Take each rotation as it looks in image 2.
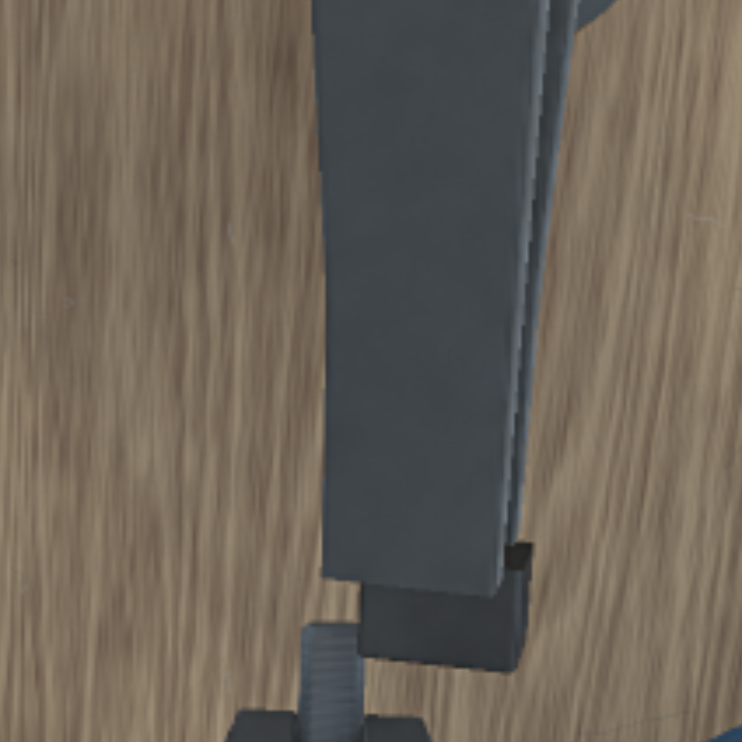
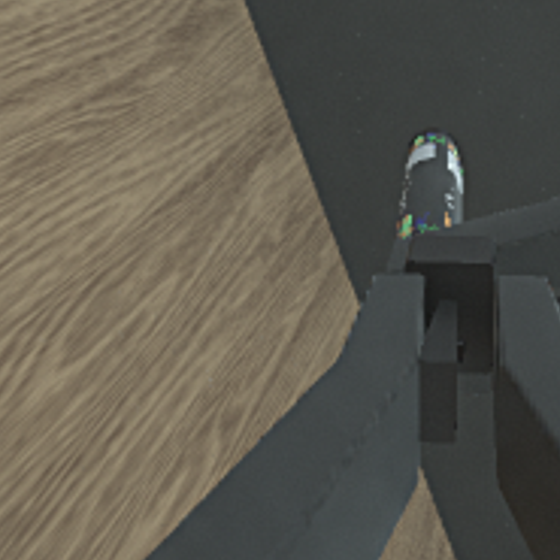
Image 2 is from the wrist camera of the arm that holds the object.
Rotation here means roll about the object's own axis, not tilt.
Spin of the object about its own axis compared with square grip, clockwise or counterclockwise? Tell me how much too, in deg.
0 degrees
